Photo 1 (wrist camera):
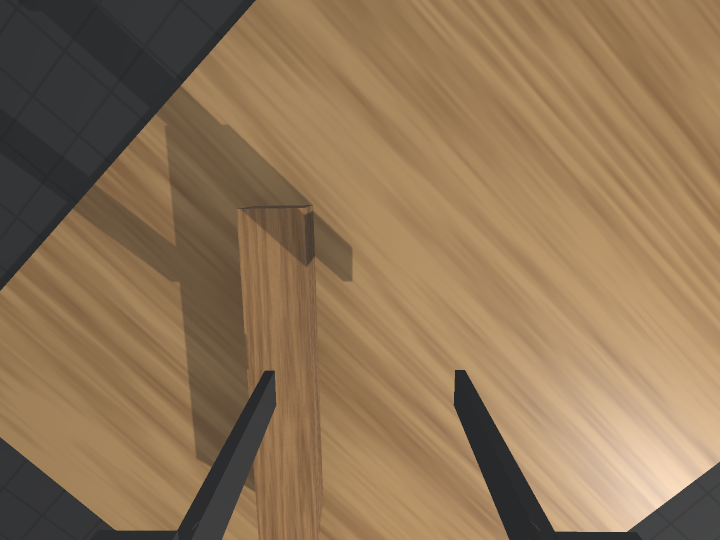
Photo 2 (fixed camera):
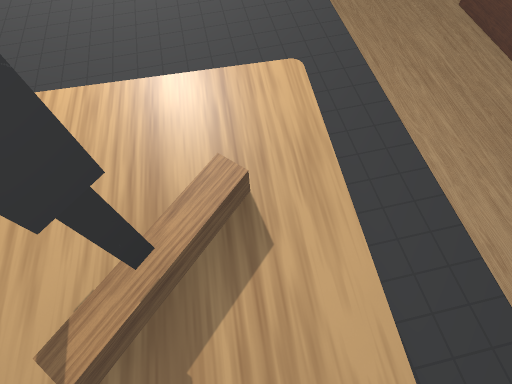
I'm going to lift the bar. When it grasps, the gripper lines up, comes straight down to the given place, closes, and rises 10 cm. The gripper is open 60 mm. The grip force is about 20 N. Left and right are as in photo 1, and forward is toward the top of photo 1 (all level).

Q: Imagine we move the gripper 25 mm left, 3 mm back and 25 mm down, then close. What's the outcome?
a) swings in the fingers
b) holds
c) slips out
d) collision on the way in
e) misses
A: b

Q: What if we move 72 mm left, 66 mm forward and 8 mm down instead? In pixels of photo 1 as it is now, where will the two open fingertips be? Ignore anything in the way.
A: (56, 188) and (237, 187)

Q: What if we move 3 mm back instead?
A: (276, 394) and (453, 394)
